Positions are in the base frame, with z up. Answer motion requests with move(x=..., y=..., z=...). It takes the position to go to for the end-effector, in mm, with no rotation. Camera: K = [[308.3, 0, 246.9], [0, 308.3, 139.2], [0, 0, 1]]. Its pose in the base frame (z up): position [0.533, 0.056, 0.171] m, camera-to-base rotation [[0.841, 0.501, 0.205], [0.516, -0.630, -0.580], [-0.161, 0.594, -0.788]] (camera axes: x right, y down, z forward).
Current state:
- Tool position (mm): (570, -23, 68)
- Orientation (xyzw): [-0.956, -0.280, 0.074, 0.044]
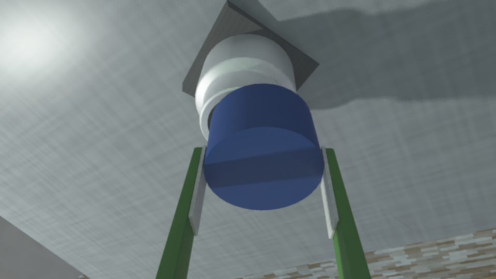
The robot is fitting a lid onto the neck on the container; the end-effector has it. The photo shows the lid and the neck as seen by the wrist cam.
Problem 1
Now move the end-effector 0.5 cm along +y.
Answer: move(x=570, y=-18, z=68)
